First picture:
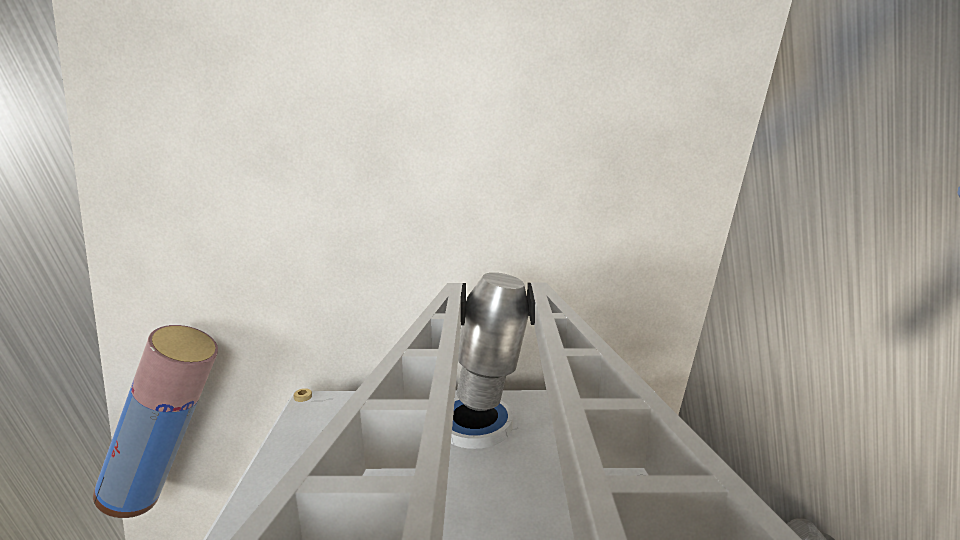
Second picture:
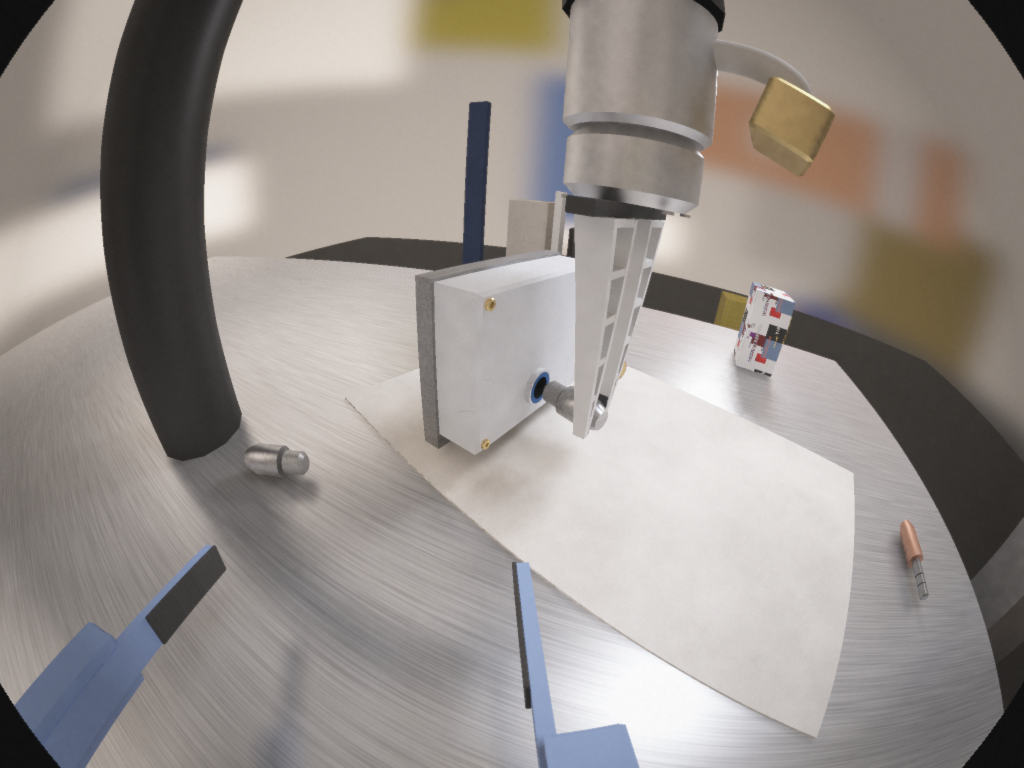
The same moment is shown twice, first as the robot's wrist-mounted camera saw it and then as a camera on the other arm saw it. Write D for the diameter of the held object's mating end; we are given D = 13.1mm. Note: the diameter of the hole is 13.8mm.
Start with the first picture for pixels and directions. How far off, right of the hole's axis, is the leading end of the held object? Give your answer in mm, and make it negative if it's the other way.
0.7
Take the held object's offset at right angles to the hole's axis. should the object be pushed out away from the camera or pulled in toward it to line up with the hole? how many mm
pushed out away from the camera, 1.4 mm
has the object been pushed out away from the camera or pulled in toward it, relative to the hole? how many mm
pulled in toward the camera, 1.4 mm
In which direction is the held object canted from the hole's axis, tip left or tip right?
Left
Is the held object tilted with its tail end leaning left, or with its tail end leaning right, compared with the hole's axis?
Right
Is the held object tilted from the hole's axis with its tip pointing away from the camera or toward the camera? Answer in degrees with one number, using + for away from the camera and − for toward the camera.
0
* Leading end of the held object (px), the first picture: (477, 401)
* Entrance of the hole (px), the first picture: (475, 415)
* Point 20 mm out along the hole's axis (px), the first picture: (474, 355)
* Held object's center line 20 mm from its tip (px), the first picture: (490, 341)
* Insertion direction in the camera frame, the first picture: [0.01, 0.94, 0.33]
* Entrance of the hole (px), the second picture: (540, 387)
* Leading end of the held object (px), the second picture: (548, 389)
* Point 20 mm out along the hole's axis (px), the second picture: (570, 400)
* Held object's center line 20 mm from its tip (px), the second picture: (574, 405)
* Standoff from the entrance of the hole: 5.6 mm
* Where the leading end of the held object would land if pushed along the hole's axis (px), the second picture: (539, 386)
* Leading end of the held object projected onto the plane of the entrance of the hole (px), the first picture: (477, 418)
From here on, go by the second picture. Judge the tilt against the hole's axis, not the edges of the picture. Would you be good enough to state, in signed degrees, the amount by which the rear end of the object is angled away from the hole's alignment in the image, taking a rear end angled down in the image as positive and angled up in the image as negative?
+6°
